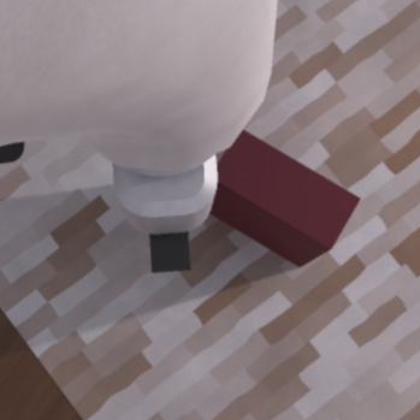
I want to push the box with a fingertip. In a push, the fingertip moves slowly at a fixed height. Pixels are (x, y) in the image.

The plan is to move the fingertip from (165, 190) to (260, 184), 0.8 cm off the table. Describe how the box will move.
It slides, and turns clockwise by about 20° (seen from above).

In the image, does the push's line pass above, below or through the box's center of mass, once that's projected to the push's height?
Above it

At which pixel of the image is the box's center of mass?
(272, 204)

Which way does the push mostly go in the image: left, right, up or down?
right
